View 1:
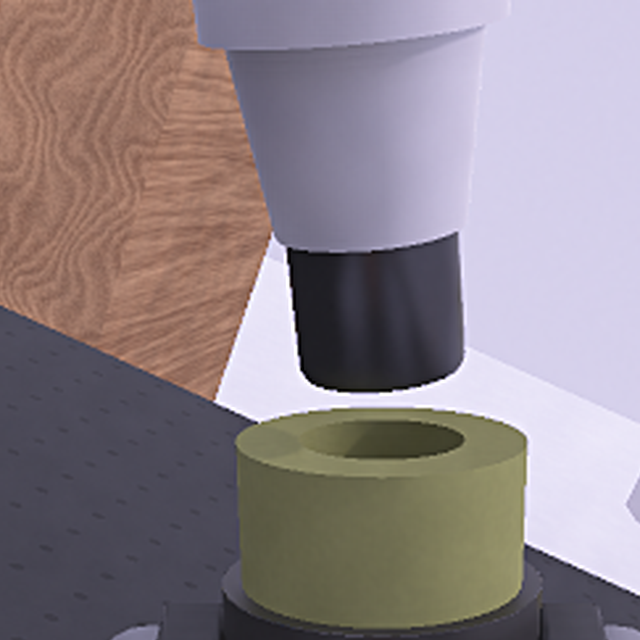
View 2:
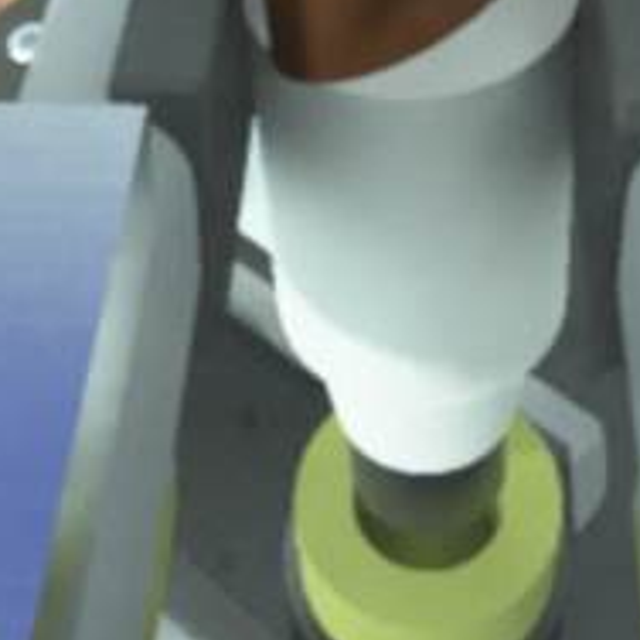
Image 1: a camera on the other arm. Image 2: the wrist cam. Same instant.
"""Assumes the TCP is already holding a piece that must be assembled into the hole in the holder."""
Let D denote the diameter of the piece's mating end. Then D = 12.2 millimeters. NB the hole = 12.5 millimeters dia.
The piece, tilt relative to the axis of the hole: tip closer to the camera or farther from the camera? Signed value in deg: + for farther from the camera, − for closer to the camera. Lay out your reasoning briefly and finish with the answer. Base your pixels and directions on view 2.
If it were straight, the piece would be seen about 25° from end-on
It's seen about 33° from end-on
Its back end leans 33 - 25 = 8° farther from the camera, so its tip points closer to the camera
=> -8

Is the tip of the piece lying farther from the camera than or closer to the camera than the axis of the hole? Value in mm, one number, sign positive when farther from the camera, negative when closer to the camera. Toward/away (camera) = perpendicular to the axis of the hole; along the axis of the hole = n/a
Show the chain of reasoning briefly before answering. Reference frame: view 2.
View 2: tip at (428, 470), hole at (428, 498)
View 1: tip at (382, 367), hole at (381, 438)
Let g be the gap along the axis, d the offset away from view 2's camera, and s the offset to the right in view 2
s ≈ 0.0 mm
In view 2 it looks 2.1 mm out along the axis: 0.42 g + 0.91 d = 2.1
In view 1 it looks 5.2 mm out along the axis: 0.97 g - 0.15 d + 0.18 s = 5.2
Solving: g = 5.3 mm, d = -0.2 mm
=> -0.2

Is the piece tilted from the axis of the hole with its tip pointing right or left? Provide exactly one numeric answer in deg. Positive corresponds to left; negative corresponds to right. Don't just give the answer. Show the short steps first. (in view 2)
Tip at (428, 470)
30 mm back along its center line: (419, 221)
If it were straight, that would be at (433, 271)
The difference has a component of 15.2 px left
At about 14.79 px/mm, that's 15.2 / 14.79 = 1.0 mm
Its back end leans asin(1.0 / 30) = 2° that way, so its tip points right
=> -2

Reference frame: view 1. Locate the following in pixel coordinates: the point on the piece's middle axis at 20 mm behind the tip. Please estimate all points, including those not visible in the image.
(357, 72)

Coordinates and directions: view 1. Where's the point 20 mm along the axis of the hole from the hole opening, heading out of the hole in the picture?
(381, 152)

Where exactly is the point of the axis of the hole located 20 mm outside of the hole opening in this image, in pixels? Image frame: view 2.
(430, 380)

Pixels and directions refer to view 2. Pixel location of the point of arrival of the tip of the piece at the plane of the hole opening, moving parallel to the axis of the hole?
(428, 499)

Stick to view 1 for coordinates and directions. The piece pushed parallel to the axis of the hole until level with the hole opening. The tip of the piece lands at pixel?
(382, 438)

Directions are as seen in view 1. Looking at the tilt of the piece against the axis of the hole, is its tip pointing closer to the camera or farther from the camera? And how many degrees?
Farther, 7°

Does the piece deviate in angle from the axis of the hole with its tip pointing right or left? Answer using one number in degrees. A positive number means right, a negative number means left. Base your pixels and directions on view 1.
5

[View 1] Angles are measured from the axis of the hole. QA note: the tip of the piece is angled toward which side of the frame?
Right
